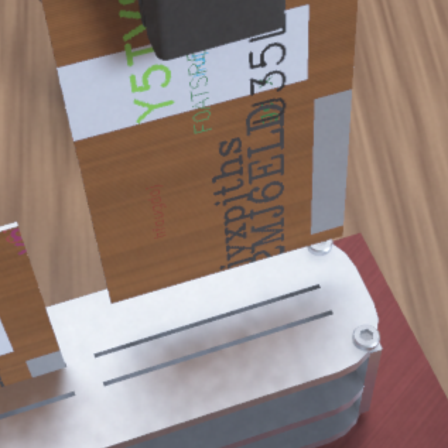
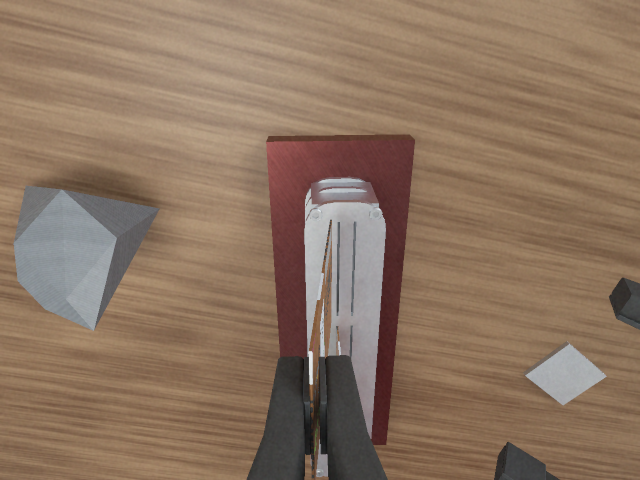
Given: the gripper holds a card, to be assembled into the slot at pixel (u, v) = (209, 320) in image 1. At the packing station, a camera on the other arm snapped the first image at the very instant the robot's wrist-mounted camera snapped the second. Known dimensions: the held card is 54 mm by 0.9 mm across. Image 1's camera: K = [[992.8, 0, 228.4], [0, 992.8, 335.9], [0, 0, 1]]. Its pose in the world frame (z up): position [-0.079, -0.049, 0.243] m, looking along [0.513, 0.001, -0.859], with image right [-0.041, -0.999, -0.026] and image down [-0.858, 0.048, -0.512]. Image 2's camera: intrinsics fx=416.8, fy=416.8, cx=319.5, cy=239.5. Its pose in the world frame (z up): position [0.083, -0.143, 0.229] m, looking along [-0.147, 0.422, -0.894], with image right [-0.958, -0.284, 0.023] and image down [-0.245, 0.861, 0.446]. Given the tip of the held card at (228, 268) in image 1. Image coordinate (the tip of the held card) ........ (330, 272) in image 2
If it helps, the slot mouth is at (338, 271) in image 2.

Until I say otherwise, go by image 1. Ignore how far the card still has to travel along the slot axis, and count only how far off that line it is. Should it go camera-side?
Yes.
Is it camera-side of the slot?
No.
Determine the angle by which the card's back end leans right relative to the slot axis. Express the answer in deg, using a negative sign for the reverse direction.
-0.9
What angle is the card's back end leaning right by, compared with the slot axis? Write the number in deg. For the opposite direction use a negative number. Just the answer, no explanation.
-0.9
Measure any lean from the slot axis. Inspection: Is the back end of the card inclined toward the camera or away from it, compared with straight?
The back end is inclined 6.2° away from the camera.
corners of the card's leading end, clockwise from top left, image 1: (116, 300), (335, 235), (337, 238), (117, 303)
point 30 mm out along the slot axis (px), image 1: (202, 242)
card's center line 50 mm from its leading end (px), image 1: (215, 87)
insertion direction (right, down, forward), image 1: [0.03, 0.51, 0.86]
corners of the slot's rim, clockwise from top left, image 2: (337, 223), (340, 223), (338, 314), (336, 314)
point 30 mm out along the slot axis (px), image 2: (342, 307)
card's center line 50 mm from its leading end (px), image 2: (322, 343)
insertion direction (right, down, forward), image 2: [-0.02, -0.45, 0.89]
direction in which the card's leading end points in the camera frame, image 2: [0.08, -0.43, 0.90]
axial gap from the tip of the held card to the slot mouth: 11.6 mm
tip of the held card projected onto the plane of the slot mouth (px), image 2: (329, 260)
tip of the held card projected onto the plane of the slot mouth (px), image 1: (229, 297)
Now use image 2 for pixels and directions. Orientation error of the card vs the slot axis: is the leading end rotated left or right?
right
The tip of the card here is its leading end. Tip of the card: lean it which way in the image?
Left
